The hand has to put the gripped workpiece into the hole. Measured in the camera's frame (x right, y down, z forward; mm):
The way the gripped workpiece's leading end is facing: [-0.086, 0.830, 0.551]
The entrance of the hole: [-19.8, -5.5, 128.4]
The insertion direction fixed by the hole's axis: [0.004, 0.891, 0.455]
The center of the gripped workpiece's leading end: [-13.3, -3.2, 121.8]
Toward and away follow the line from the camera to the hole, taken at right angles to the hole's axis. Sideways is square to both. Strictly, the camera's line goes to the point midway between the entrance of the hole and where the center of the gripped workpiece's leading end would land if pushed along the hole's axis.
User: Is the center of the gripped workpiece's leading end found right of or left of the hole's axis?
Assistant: right

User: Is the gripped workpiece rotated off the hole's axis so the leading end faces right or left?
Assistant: left

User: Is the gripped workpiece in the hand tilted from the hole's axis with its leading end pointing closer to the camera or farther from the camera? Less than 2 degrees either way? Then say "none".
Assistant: farther

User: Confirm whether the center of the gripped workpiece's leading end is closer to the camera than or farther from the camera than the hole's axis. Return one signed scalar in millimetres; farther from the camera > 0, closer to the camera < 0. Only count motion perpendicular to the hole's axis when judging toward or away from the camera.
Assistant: -7.9
